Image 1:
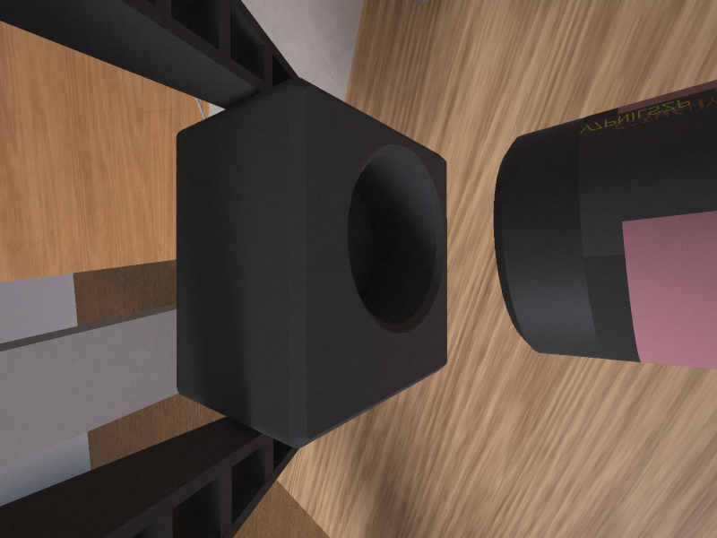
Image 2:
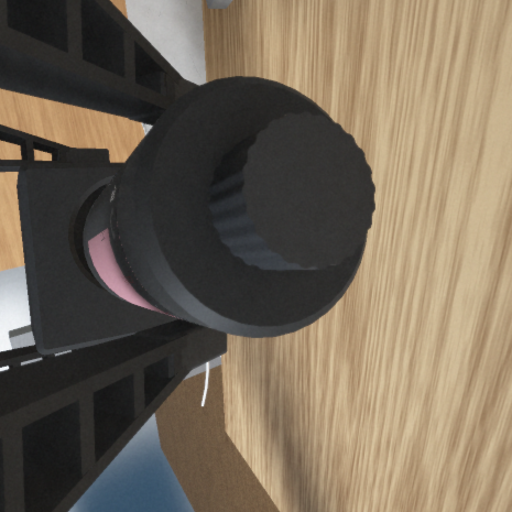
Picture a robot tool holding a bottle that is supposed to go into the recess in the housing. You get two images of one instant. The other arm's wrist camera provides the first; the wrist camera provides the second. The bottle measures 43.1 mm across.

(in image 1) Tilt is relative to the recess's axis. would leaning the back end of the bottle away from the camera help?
yes
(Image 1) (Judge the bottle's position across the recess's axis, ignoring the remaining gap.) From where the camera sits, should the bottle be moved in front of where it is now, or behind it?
behind
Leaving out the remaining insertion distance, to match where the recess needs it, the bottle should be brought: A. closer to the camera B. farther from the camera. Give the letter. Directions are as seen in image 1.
B
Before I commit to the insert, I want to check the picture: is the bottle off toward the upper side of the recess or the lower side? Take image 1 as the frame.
It's off toward the lower side in the picture.
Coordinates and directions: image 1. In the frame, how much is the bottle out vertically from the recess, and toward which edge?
2.2 mm, toward the bottom edge
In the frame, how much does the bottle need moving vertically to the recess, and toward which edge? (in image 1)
2.2 mm, toward the top edge
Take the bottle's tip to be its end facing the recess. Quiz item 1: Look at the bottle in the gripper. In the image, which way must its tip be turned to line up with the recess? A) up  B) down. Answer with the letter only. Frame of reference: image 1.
A
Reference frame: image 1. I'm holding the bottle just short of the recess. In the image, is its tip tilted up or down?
Down
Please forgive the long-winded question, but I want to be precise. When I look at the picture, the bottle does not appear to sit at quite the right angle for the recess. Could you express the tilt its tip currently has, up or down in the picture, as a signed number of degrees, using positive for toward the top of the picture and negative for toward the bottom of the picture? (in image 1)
-4°
